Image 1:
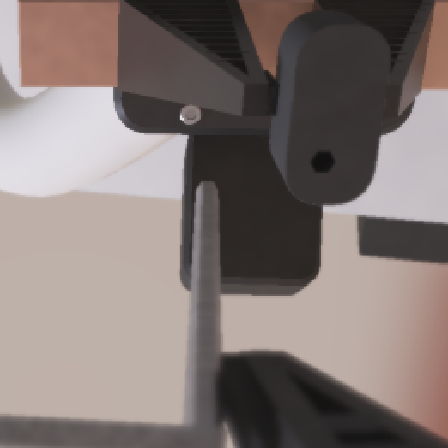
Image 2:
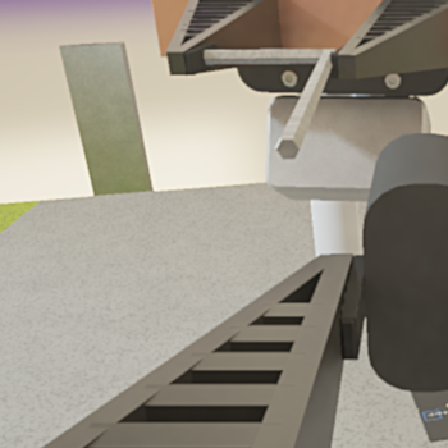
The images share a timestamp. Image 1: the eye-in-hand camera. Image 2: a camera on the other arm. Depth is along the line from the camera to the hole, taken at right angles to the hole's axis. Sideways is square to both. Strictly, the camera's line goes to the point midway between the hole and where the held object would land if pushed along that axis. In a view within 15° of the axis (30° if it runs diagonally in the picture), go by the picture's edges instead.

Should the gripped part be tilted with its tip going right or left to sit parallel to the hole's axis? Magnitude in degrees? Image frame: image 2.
Left, 2.8°
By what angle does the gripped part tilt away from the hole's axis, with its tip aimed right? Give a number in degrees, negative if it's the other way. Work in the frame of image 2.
+2.8
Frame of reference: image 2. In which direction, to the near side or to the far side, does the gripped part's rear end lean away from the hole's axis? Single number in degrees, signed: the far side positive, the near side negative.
+1.2
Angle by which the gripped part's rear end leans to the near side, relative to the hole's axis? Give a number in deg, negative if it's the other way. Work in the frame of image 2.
-1.2
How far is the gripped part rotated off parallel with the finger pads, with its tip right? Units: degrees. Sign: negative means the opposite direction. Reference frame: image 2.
+9.2
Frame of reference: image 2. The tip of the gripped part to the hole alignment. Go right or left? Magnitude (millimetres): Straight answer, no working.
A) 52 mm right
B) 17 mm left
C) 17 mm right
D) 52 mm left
C
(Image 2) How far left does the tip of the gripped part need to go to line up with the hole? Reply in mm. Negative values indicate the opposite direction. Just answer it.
-17
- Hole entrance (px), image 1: (322, 162)
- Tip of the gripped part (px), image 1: (207, 190)
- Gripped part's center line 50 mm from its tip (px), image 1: (205, 310)
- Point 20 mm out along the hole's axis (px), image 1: (346, 197)
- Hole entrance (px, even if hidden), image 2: (416, 182)
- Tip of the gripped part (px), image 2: (287, 148)
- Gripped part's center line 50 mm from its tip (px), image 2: (318, 79)
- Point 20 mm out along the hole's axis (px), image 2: (417, 142)
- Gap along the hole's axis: 1 mm
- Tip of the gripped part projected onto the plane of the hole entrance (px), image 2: (285, 151)
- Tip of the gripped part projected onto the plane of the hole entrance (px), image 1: (206, 188)
